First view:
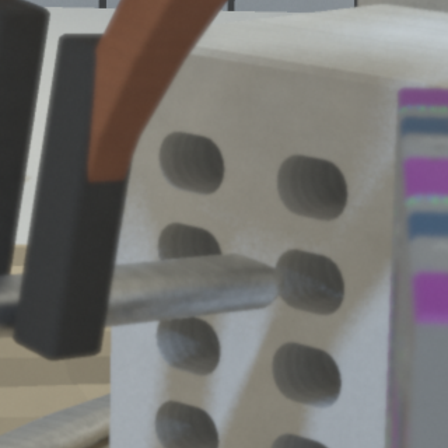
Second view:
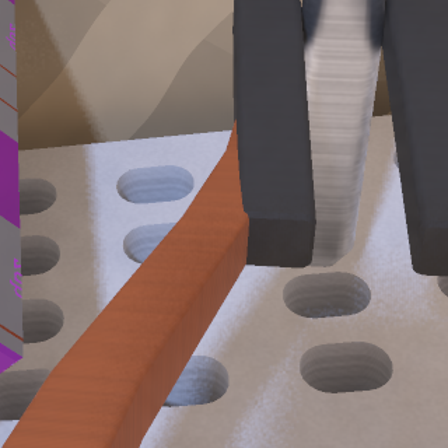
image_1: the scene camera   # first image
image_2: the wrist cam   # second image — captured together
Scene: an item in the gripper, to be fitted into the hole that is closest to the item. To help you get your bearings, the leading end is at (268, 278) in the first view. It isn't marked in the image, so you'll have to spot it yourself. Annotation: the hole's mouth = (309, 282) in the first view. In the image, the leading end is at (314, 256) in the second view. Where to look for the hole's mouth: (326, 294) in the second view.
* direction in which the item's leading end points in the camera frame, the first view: [0.67, -0.08, 0.73]
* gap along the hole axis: 11 mm
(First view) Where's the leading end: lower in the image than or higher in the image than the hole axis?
higher
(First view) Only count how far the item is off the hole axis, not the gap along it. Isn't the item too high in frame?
Yes
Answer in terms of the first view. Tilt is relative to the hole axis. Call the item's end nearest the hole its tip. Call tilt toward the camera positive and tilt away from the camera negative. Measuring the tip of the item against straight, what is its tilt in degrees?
+1.6°
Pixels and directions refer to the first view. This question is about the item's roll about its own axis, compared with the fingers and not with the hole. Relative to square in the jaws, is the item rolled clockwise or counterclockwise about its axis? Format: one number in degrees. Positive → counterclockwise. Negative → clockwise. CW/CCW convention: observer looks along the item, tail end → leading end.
0.0
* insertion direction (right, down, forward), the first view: [0.64, -0.16, 0.76]
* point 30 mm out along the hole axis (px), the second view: (328, 147)
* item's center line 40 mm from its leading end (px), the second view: (337, 54)
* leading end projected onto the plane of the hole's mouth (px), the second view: (314, 310)
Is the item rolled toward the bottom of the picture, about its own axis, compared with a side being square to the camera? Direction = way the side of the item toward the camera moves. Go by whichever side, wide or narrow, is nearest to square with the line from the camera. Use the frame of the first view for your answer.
yes
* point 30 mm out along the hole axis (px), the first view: (161, 318)
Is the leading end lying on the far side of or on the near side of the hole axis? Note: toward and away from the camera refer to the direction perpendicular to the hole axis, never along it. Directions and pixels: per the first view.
near side
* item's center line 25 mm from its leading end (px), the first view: (133, 293)
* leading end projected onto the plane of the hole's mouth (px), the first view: (322, 265)
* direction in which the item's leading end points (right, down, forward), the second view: [0.06, 0.79, 0.61]
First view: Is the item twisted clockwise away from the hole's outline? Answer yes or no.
Yes
